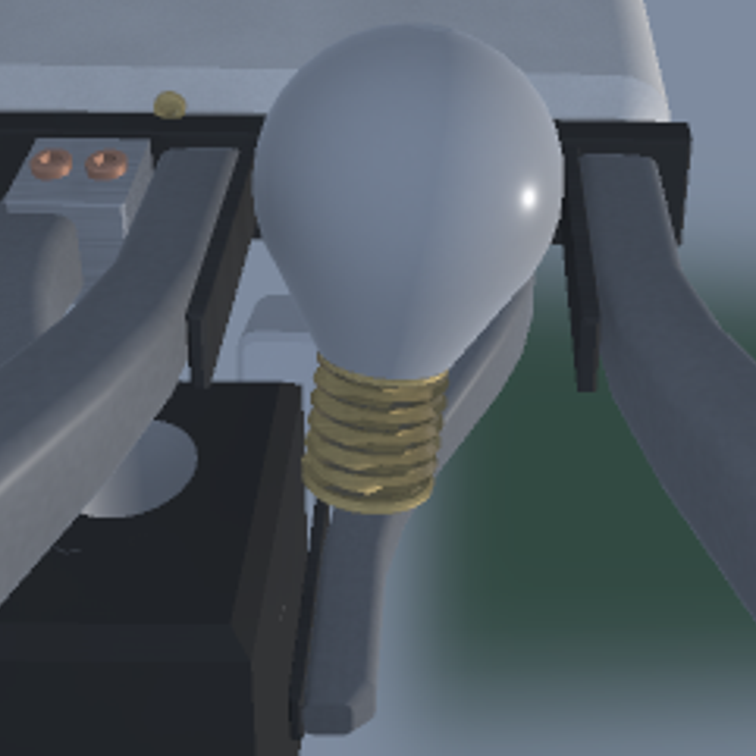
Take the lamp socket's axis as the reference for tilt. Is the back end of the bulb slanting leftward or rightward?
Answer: It slants rightward.

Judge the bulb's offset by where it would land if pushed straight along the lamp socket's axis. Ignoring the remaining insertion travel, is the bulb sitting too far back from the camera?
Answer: No.

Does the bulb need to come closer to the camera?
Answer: No.

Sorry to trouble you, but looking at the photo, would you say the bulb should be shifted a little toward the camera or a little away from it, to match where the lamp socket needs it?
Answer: away

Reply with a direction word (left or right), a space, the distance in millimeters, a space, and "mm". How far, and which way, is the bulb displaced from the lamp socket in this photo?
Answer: right 21 mm

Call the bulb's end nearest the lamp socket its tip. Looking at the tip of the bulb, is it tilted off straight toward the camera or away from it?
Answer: Toward

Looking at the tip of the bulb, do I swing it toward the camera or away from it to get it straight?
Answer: Away

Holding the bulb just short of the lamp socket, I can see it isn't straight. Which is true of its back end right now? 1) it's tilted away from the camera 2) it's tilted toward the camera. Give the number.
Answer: 1
